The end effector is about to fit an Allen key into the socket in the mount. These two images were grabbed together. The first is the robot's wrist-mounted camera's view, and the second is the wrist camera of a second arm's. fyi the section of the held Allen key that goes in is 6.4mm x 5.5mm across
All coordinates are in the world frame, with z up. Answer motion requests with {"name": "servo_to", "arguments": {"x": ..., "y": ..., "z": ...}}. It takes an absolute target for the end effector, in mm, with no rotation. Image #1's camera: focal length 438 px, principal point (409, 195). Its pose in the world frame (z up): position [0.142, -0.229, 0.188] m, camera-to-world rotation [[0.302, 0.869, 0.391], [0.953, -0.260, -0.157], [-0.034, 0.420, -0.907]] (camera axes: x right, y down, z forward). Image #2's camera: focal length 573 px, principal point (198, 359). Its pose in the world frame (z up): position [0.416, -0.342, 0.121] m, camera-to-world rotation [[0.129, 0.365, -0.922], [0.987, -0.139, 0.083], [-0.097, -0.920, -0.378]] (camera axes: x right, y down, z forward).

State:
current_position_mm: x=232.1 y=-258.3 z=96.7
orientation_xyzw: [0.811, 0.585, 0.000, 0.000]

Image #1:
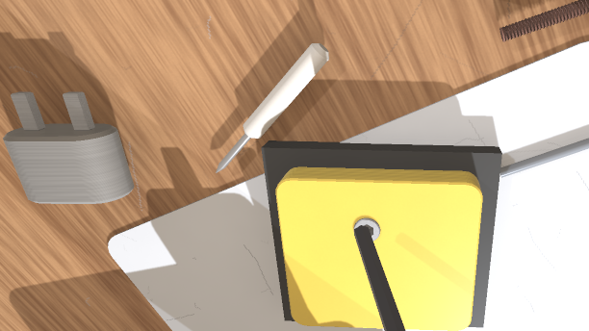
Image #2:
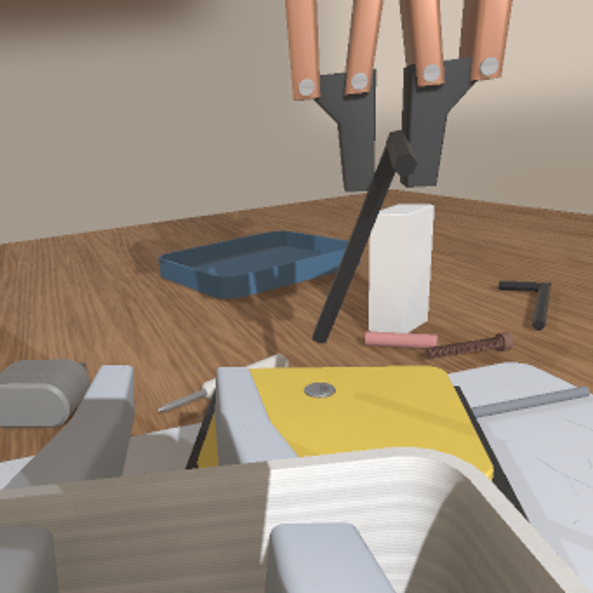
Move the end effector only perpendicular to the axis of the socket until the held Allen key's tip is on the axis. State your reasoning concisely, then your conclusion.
Now at x=232.1 y=-258.3 z=96.7
Move by x=8.9 y=-2.9 z=0.0
x: 232.1 + 8.9 = 241.0
y: -258.3 - 2.9 = -261.2
z: 96.7 + 0.0 = 96.7
Answer: {"name": "servo_to", "arguments": {"x": 241.0, "y": -261.2, "z": 96.7}}
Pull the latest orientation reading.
[0.811, 0.585, 0.000, 0.000]
